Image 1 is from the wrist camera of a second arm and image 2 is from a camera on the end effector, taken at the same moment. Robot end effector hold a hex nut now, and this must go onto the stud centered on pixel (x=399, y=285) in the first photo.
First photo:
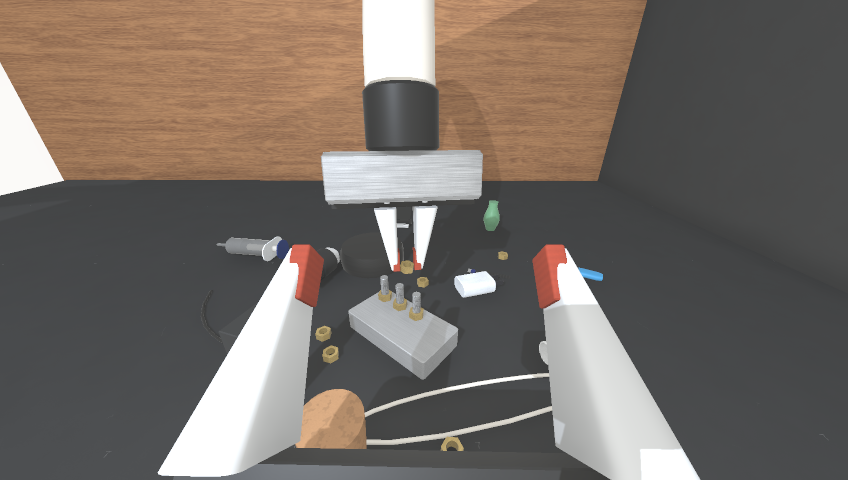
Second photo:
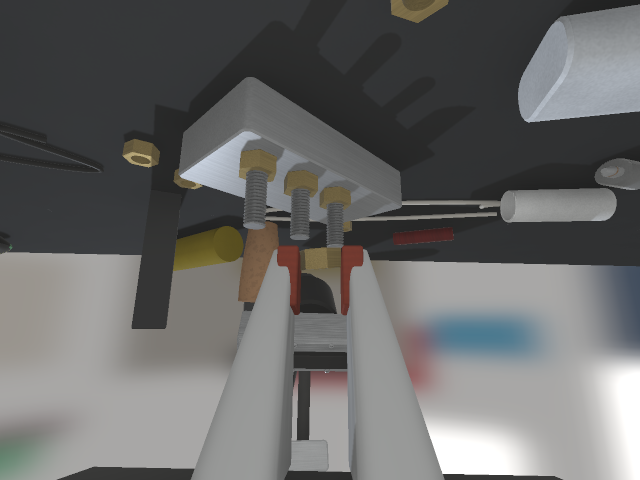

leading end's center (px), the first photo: [406, 269]
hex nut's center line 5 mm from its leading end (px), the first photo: [407, 266]
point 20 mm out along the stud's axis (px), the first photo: [399, 267]
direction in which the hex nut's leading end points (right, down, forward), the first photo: [-0.10, 0.83, 0.54]
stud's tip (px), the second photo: [299, 238]
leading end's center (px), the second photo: [319, 249]
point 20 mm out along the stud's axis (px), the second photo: [298, 288]
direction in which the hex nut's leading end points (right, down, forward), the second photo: [-0.07, -0.99, 0.11]
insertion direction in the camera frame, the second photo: [0.01, -0.97, 0.24]
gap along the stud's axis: 7.8 mm
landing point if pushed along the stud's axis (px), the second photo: [319, 227]
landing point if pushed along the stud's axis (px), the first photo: [406, 276]
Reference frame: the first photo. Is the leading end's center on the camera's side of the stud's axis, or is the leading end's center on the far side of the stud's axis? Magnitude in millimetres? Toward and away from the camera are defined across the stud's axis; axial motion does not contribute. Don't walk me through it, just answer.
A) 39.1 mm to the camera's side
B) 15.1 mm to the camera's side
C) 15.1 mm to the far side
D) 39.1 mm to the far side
C
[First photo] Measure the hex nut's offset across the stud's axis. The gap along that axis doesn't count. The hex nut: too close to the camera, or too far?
Too far
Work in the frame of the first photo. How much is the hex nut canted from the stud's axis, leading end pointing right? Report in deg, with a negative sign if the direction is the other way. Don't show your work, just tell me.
-5
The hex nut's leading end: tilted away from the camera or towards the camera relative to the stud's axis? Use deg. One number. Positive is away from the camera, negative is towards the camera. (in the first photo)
8
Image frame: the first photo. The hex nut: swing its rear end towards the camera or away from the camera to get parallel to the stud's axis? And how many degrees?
8° away
